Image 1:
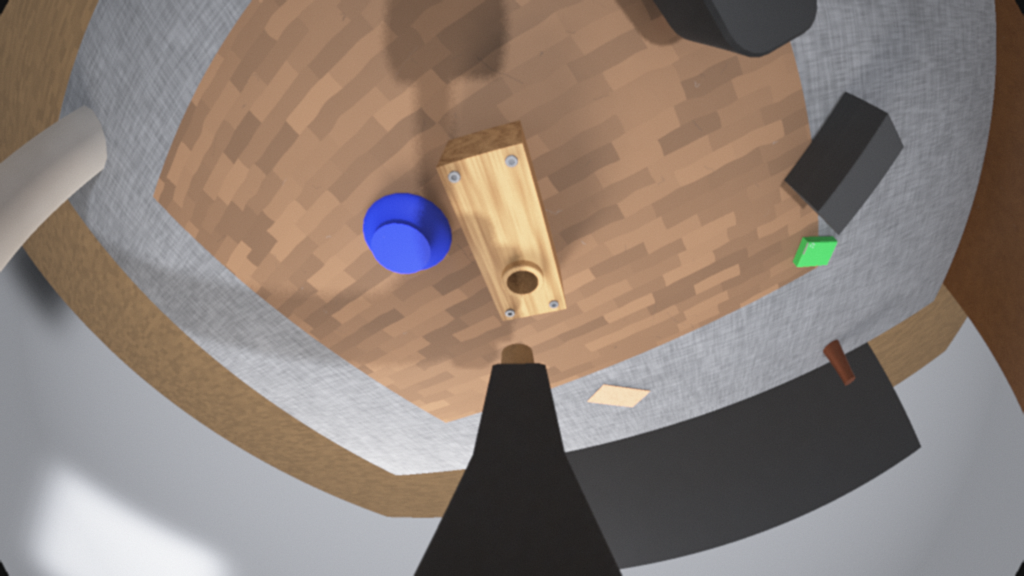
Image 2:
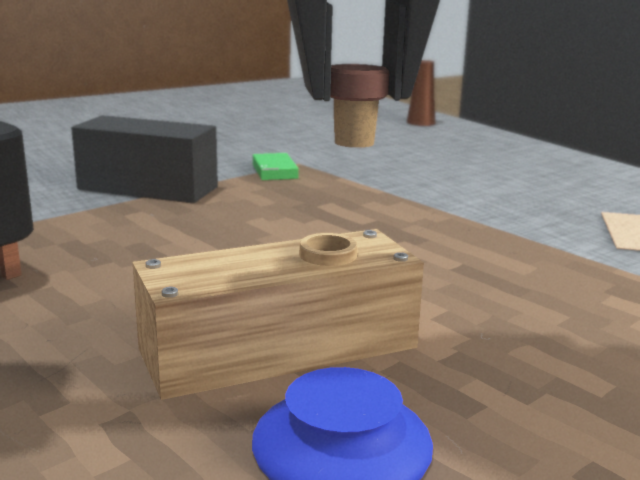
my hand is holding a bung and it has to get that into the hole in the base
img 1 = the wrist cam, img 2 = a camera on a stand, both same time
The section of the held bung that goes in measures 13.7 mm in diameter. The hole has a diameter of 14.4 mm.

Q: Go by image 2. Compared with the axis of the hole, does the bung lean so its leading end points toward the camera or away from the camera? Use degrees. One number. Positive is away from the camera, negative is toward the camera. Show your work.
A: If it were straight, the bung would be seen about 76° from end-on
It's seen about 78° from end-on
Its back end leans 78 - 76 = 2° away from the camera, so its leading end points toward the camera
Final answer: -2
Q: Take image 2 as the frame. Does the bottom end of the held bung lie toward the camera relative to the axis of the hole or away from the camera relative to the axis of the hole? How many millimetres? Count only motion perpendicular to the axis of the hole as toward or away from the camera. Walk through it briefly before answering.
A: Image 2: leading end at (354, 143), hole at (328, 242)
Image 1: leading end at (517, 353), hole at (522, 282)
Let g be the gap along the axis, d the offset away from image 2's camera, and s the offset to the right in image 2
s ≈ 7.1 mm
In image 2 it looks 31.0 mm out along the axis: 0.93 g + 0.37 d - 0.01 s = 31.0
In image 1 it looks -3.2 mm across the axis (right is positive): 0.98 d - 0.22 s = -3.2
Solving: g = 34.1 mm, d = -1.7 mm
Final answer: Toward, 1.7 mm
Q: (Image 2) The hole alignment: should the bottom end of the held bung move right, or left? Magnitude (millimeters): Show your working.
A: Leading end at (354, 143), hole at (328, 242)
Gap along the axis ≈ 34.0 mm
Pushed straight in, it lands at (350, 245)
Its miss has a component of 21.8 px right
Scale that way ≈ 3.07 px/mm
Offset = 21.8 / 3.07 = 7.1 mm
Final answer: Left, 7.1 mm
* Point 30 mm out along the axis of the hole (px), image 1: (524, 334)
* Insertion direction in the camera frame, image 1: [0.00, -0.68, 0.74]
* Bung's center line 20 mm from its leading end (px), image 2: (357, 77)
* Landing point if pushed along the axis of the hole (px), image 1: (516, 293)
